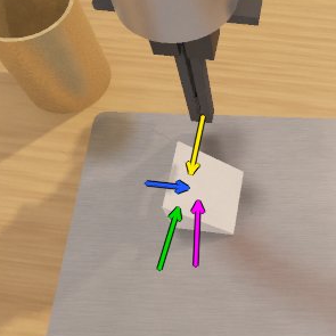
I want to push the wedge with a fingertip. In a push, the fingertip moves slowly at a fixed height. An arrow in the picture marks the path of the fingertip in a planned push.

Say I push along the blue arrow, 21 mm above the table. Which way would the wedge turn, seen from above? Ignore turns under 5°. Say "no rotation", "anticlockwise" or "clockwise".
no rotation

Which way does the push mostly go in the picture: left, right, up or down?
right
